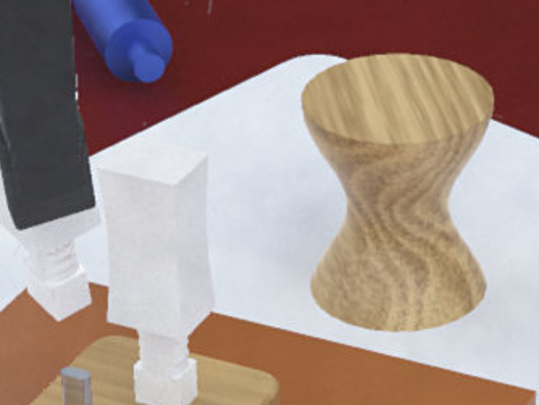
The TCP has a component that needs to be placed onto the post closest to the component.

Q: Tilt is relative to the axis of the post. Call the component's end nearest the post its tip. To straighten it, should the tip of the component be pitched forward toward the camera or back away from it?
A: The tip should be pitched forward toward the camera.
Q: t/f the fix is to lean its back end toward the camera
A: false
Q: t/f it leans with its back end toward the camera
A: true
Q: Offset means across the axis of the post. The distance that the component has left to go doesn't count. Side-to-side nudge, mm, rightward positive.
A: 2.0 mm
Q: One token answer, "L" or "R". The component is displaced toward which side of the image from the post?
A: L
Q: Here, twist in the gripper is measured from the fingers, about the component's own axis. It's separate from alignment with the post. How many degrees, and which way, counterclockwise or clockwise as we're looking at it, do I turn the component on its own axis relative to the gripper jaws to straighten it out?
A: 17 degrees clockwise
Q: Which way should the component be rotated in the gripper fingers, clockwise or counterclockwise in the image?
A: Clockwise
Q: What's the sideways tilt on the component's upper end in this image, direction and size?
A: Left, 5°
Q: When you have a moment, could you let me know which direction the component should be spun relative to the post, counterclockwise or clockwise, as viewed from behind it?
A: Counterclockwise
